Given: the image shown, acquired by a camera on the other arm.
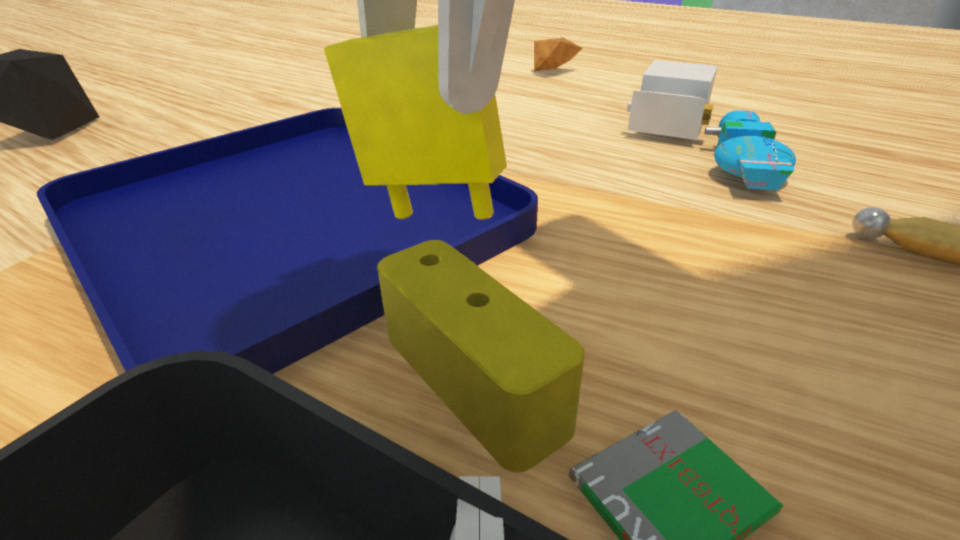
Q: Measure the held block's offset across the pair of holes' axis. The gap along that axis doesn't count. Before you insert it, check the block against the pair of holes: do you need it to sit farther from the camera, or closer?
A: Closer

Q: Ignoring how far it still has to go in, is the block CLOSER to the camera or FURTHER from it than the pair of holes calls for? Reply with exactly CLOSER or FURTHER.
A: FURTHER
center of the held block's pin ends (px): (443, 216)

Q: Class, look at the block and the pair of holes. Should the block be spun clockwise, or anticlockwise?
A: clockwise

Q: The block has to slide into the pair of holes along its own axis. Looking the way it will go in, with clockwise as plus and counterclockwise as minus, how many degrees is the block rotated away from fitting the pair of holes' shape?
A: -31°

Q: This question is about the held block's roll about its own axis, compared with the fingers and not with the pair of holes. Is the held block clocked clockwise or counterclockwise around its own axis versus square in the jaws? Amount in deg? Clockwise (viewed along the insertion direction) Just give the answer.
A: counterclockwise, 32°
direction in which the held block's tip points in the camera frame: [0.18, 0.86, 0.48]
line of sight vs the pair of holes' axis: 54°
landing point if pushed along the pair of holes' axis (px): (446, 274)

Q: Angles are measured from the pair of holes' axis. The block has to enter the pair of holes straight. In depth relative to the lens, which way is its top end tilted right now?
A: Away from the lens

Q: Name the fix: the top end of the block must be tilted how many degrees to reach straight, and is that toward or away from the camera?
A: 7 degrees toward the camera
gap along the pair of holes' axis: 16.8 mm
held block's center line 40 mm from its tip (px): (401, 34)

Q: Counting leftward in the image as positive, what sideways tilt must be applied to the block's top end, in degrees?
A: -9°

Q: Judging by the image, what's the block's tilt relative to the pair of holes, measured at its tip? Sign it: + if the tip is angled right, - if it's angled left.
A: 9°
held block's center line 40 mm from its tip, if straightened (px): (431, 34)

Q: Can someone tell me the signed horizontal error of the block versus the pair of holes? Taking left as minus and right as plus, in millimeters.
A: -1.4 mm
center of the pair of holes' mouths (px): (452, 278)
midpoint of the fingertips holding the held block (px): (424, 80)
